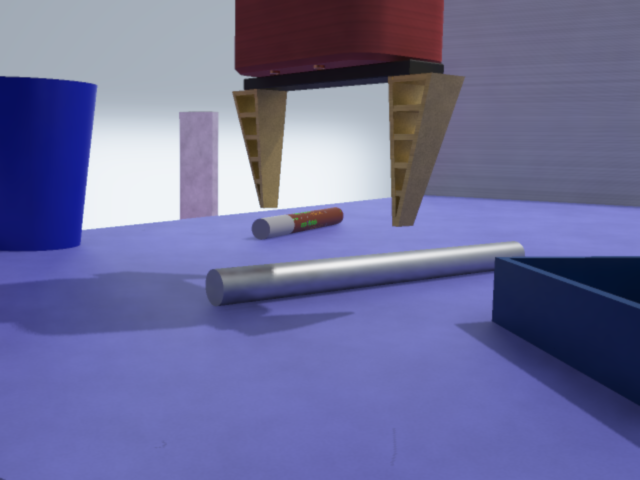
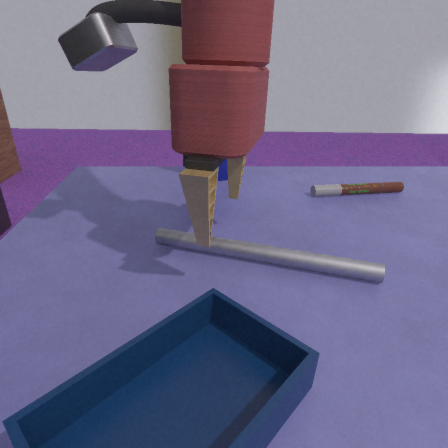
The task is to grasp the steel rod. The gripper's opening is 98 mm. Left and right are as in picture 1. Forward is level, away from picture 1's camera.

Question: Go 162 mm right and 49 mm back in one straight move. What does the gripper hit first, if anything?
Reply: Nothing
